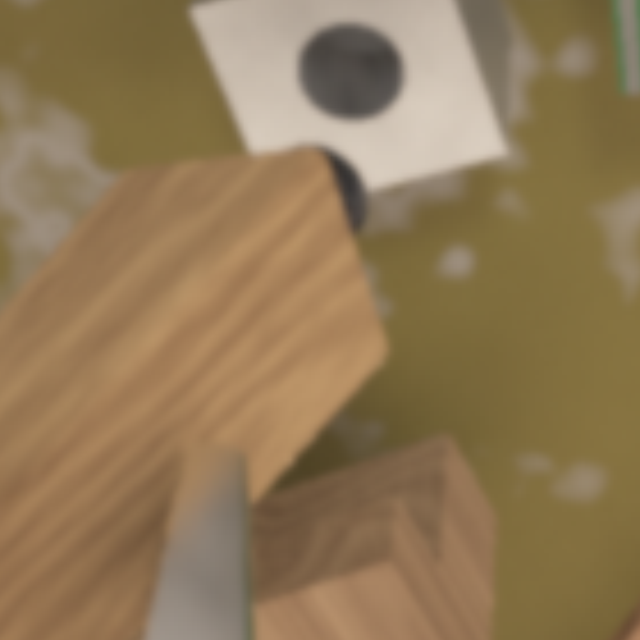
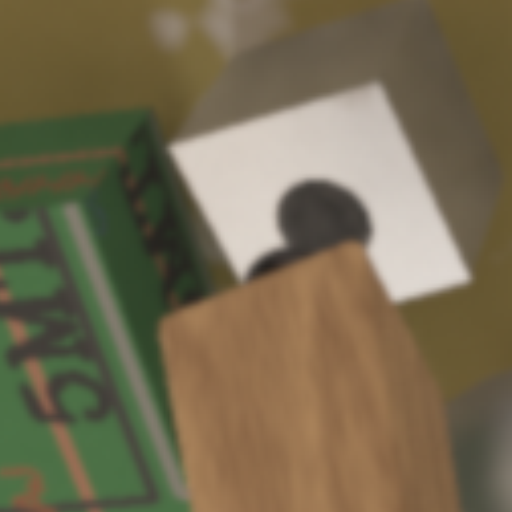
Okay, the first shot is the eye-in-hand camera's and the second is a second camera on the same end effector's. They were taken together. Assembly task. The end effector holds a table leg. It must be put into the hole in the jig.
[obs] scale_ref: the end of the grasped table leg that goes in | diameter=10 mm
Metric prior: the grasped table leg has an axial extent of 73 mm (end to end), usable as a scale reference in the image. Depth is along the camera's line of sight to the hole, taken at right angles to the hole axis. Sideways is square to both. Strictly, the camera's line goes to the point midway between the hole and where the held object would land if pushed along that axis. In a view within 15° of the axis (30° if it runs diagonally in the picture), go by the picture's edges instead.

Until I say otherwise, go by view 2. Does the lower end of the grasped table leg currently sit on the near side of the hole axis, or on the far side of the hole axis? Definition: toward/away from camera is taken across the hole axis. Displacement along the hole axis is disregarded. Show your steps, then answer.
View 2: leading end at [293, 287], hole at [324, 223]
View 1: leading end at [320, 191], hole at [351, 72]
Let g be the gap along the axis, d the offset away from view 2's camera, and s the offset to the right in view 2
s ≈ 0.0 mm
In view 2 it looks 7.0 mm out along the axis: 0.5 g + 0.87 d = 7.0
In view 1 it looks 10.8 mm out along the axis: 0.46 g - 0.83 d - 0.31 s = 10.8
Solving: g = 18.7 mm, d = -2.7 mm
Answer: Near side
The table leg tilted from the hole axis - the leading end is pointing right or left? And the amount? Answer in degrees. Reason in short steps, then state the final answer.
Leading end at [293, 287]
30 mm back along its center line: [321, 458]
If it were straight, that would be at [211, 450]
The difference has a component of 101.4 px right
At about 11.89 px/mm, that's 101.4 / 11.89 = 8.5 mm
Its rear end leans asin(8.5 / 30) = 16° that way, so its leading end points left
Answer: 16° left
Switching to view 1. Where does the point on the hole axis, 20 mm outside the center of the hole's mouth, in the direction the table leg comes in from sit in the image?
[333, 176]
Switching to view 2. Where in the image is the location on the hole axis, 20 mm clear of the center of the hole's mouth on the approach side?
[279, 313]
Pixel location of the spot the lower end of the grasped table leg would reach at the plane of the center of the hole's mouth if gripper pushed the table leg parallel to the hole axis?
[334, 204]
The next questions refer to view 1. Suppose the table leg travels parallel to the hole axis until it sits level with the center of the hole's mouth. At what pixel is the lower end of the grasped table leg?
[337, 93]
